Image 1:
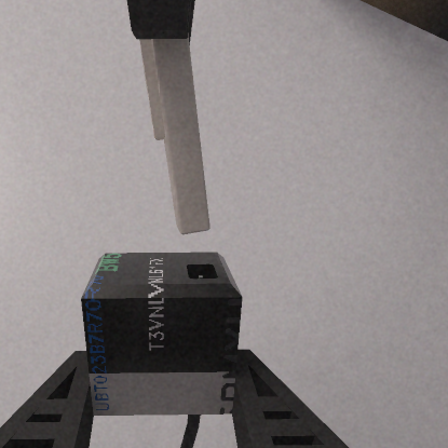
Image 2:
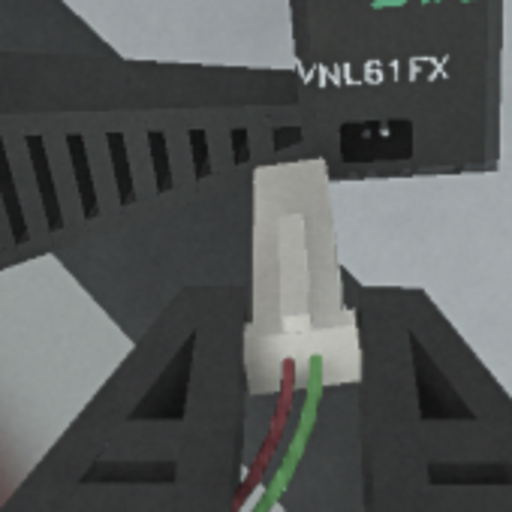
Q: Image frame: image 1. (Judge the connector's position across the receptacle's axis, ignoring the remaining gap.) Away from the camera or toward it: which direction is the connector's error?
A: Toward the camera.
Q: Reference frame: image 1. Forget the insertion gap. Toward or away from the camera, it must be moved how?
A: Away from the camera
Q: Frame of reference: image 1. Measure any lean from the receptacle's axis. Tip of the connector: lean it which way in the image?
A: Left
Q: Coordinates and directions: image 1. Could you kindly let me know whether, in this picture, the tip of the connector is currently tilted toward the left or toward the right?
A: The tip is tilted toward the right.
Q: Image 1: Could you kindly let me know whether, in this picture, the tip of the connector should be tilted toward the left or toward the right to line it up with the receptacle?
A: The tip should be tilted toward the left.
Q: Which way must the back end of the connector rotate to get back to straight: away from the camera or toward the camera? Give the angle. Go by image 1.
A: Toward the camera, 2°
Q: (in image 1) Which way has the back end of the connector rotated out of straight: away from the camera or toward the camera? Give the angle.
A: Away from the camera, 2°
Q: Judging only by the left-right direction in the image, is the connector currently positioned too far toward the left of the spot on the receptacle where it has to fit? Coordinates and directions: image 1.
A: Yes
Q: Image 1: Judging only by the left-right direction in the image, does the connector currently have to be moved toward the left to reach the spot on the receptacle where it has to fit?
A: No
